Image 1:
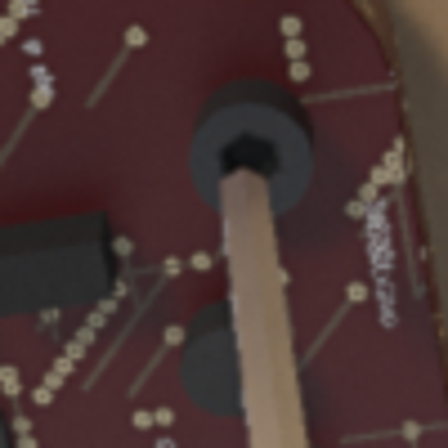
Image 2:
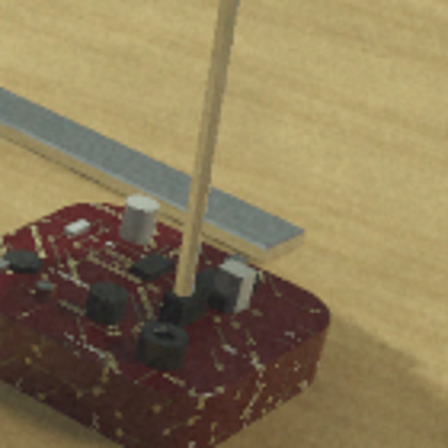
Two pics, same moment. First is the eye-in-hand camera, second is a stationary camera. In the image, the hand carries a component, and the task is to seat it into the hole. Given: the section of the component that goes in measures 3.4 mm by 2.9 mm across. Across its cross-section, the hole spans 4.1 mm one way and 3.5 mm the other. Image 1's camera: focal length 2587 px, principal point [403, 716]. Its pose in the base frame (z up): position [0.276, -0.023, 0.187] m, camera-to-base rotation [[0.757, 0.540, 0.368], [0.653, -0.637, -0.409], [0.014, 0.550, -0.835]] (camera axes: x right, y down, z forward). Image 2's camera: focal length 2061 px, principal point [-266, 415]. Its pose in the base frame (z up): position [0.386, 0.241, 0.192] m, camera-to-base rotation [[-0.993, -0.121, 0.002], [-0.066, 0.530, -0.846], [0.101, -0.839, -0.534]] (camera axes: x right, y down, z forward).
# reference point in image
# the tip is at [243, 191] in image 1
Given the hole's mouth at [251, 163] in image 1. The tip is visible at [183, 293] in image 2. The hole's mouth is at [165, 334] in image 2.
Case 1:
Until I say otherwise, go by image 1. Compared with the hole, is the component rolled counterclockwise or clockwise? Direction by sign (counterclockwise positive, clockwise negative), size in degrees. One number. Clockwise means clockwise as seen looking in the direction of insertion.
-9.3
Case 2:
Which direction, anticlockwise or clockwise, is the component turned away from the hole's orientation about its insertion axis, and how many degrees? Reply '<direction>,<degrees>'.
clockwise,9.3
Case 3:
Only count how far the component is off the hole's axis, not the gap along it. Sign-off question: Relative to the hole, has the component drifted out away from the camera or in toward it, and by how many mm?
In toward the camera, 2 mm
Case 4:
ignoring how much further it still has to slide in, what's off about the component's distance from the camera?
it's too close
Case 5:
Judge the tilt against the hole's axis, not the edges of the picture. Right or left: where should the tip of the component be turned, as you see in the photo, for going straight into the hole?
right
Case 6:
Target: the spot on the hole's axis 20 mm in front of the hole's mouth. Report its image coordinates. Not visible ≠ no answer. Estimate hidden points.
[239, 283]
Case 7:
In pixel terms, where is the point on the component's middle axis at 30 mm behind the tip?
[272, 407]
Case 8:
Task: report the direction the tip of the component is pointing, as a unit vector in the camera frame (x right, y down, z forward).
[-0.11, -0.57, 0.82]
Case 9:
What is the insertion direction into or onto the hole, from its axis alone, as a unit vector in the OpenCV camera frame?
[-0.01, -0.55, 0.84]
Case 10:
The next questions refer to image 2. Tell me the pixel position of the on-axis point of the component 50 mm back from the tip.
[226, 22]
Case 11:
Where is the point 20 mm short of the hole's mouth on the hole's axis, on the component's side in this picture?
[190, 232]
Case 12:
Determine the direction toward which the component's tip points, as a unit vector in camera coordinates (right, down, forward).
[-0.01, 0.82, 0.57]
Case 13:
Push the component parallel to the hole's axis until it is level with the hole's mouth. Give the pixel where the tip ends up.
[172, 337]
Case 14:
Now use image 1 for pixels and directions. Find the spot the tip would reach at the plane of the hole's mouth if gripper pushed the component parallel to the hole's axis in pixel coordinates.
[248, 141]
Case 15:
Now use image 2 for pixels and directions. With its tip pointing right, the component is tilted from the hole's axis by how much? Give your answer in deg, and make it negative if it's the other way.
4.2
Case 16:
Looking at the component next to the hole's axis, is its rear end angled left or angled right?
Left
